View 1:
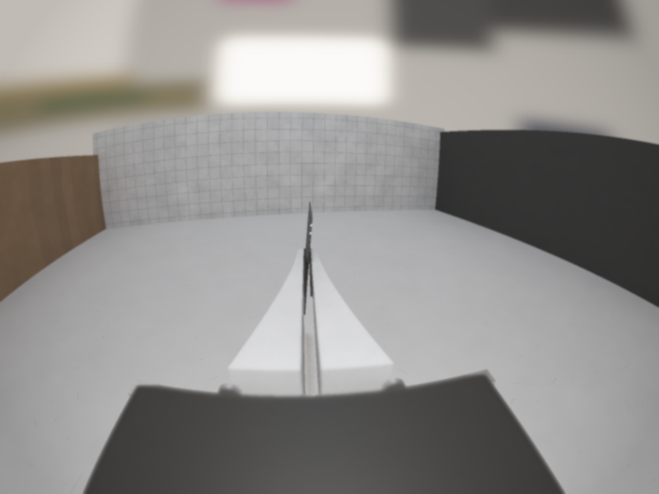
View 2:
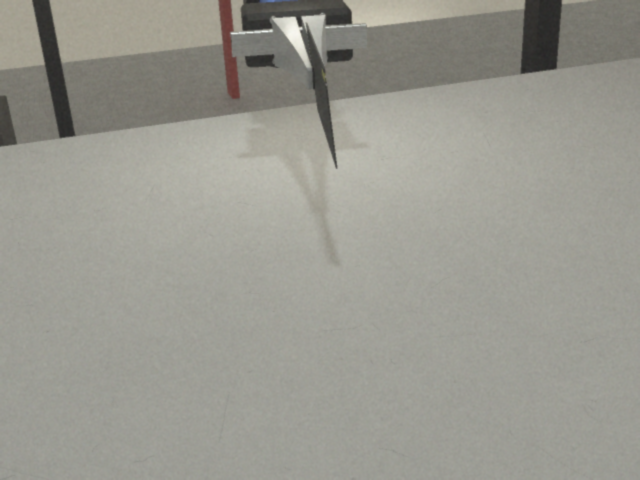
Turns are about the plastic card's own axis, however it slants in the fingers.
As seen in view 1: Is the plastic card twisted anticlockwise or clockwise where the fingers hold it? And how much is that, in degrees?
Clockwise, 5 degrees
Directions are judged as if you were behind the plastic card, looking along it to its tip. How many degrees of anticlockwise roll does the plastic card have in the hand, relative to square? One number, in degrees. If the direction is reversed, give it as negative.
-5
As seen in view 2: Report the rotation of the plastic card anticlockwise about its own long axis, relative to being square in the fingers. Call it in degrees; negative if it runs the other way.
5
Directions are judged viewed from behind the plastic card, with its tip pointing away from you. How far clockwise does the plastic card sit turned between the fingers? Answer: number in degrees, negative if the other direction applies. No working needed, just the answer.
5
